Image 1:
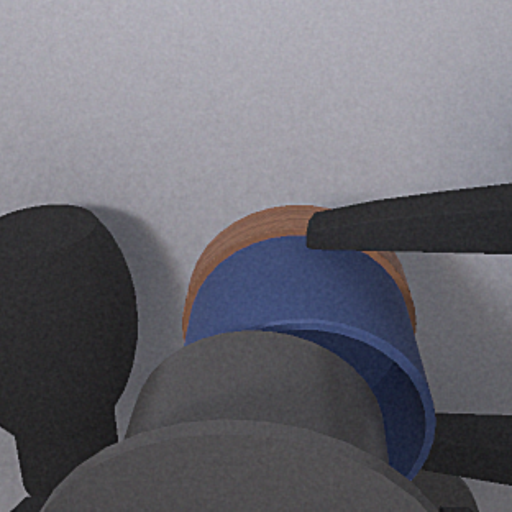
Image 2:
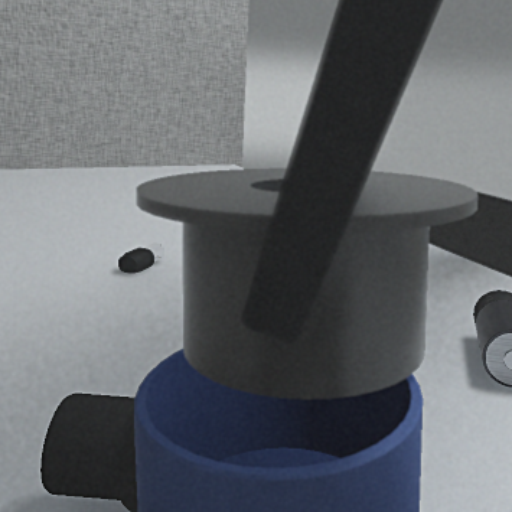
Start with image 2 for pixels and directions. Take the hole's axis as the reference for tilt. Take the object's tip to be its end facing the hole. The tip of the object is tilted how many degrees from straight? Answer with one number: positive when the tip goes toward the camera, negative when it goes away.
+2°
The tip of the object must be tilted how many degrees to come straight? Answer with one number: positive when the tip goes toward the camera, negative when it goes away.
-2°
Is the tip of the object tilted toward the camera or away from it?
toward
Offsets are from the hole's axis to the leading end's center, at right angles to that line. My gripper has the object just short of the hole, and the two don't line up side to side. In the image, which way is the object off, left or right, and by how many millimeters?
Right, 3.9 mm
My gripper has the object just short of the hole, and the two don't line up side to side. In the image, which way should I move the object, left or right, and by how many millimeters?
Left, 3.9 mm
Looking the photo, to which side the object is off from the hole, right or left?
Right
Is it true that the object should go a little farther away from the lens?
No
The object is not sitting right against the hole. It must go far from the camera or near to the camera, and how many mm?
Near to the camera, by 6.7 mm.
